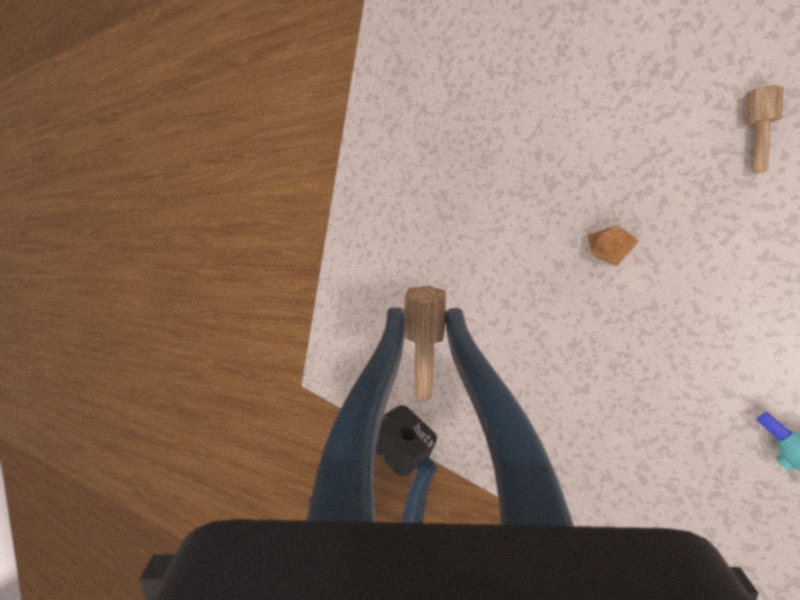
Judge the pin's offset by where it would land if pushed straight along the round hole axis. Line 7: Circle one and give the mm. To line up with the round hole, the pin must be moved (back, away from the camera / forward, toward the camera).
Back, away from the camera, 2.6 mm

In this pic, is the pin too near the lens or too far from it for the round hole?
Too near

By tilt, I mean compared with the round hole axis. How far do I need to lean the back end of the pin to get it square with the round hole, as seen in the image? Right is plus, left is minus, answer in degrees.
16.3°

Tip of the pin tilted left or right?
Right

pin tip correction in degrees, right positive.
-16.3

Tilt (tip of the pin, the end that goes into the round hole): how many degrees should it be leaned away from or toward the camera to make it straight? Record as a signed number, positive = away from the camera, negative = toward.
9.6°

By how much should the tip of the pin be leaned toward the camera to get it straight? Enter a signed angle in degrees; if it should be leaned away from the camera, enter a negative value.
-9.6°
